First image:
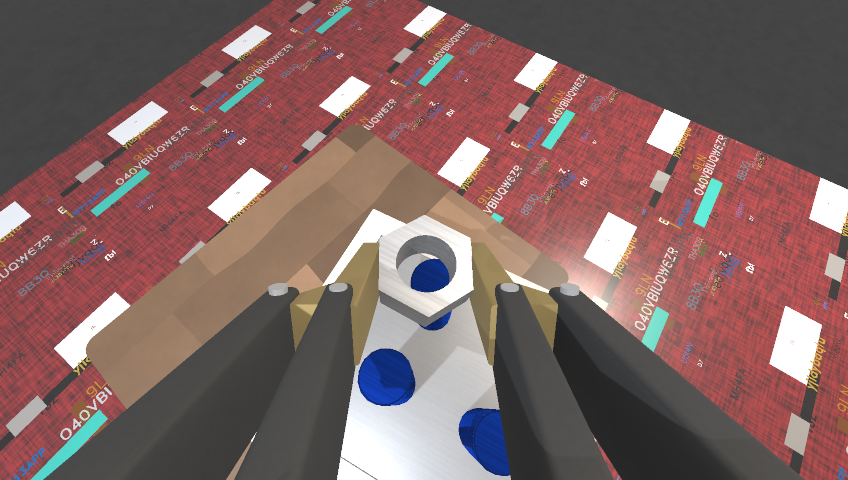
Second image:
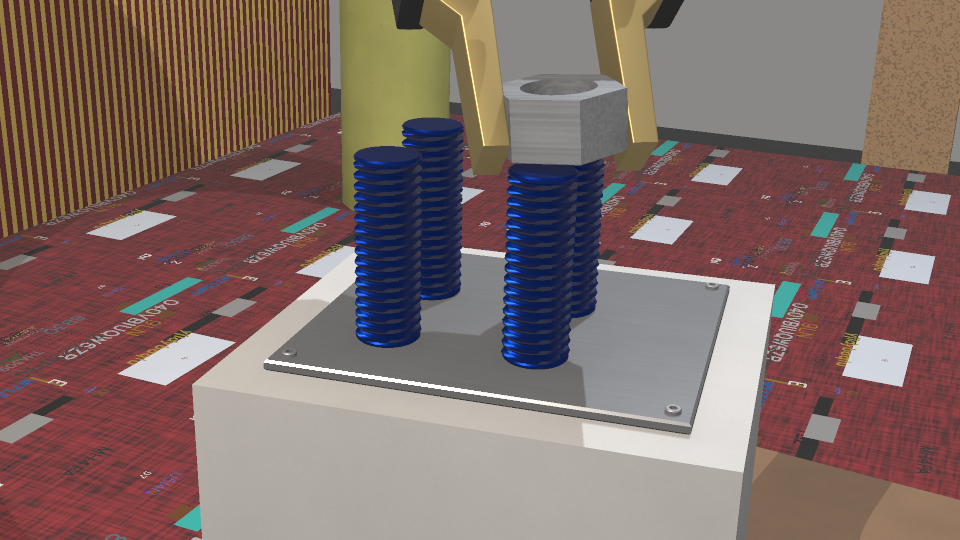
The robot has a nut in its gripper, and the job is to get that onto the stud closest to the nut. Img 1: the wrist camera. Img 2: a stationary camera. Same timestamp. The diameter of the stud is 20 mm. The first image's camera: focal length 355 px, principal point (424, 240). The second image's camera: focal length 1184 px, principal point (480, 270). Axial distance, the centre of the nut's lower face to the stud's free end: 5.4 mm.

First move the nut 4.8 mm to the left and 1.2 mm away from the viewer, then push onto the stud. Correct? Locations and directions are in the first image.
No. That move goes the wrong way. Swing the nut's top 4 degrees to the left, pivoting on its bottom. Move the nut 4.8 mm to the right and 1.2 mm away from the viewer. Then slide it straight on.
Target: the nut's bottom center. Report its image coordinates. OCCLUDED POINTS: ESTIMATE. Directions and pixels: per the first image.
(422, 278)
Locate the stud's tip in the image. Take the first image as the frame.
(434, 280)
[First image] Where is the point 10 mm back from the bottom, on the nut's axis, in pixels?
(424, 269)
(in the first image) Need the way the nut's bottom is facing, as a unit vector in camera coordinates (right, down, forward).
[-0.08, 0.41, 0.91]
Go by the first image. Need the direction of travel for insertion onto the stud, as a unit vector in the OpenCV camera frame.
[0.00, 0.42, 0.91]
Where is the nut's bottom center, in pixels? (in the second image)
(560, 148)
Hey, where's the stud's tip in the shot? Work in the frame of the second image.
(543, 169)
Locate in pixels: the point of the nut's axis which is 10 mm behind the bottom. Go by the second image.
(559, 112)
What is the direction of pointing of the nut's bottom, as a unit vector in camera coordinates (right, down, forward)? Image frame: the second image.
[0.05, 0.93, 0.35]
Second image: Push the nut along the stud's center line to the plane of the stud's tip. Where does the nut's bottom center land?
(559, 167)
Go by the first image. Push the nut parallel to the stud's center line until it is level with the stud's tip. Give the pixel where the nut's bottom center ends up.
(422, 282)
